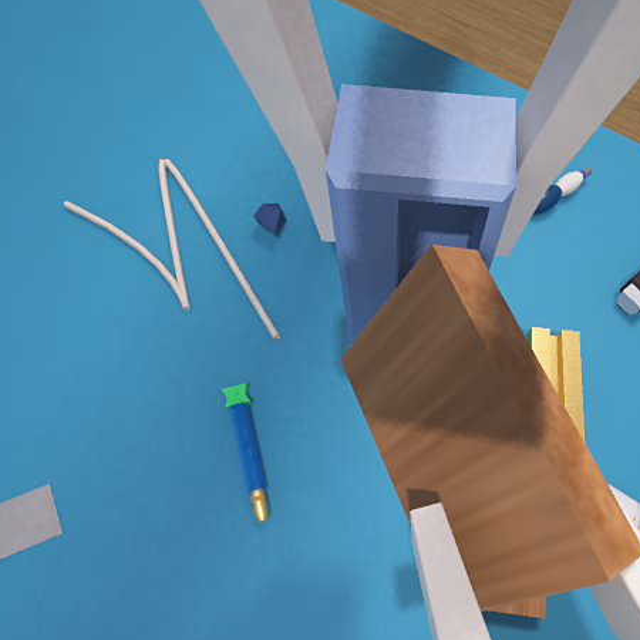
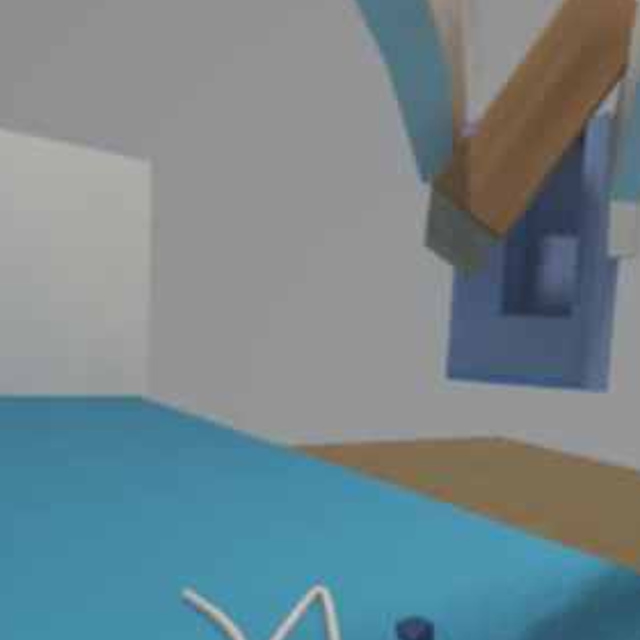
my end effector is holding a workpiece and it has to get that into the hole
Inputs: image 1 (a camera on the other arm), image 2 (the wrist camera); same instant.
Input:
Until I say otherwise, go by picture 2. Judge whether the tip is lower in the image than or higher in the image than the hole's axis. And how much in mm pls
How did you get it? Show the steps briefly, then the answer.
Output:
Tip at (497, 191), hole at (542, 221)
Gap along the axis ≈ 11.8 mm
Pushed straight in, it lands at (516, 206)
Its miss has a component of 18.1 px up in the image
Scale that way ≈ 4.38 px/mm
Offset = 18.1 / 4.38 = 4.1 mm
Answer: 4.1 mm higher

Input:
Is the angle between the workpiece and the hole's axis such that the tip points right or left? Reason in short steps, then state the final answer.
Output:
Tip at (497, 191)
50 mm back along its center line: (534, 127)
If it were straight, that would be at (382, 100)
The difference has a component of 137.7 px right
At about 5.99 px/mm, that's 137.7 / 5.99 = 23.0 mm
Its rear end leans asin(23.0 / 50) = 27° that way, so its tip points left
Answer: left

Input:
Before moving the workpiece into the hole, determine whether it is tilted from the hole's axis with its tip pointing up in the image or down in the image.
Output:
up

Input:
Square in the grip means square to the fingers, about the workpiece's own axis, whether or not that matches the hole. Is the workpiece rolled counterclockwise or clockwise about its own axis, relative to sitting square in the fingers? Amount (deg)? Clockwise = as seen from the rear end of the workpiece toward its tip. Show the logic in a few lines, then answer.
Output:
Across its tip, its midline runs from (477, 175) to (517, 207)
Square in the fingers, that would run from (473, 188) to (522, 194)
So it's rolled about 32° clockwise
Answer: 32° clockwise

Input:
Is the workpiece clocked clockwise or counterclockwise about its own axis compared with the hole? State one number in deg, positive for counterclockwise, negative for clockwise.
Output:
-32
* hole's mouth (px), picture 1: (433, 276)
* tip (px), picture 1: (400, 307)
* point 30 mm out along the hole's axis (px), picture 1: (425, 393)
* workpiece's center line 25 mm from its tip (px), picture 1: (449, 408)
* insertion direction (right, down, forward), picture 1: [0.08, -0.93, 0.37]
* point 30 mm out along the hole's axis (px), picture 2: (495, 183)
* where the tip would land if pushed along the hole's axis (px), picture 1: (404, 263)

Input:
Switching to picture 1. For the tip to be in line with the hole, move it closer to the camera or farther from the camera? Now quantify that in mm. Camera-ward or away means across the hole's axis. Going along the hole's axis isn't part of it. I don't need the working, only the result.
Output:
3.7 mm farther

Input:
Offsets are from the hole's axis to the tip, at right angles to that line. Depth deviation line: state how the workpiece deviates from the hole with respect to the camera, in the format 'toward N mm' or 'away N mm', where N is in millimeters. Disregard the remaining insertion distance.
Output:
toward 3.7 mm

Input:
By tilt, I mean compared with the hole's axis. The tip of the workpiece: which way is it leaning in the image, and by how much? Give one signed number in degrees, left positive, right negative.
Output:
28°

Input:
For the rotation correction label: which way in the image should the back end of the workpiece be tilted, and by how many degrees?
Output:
Left, 28°
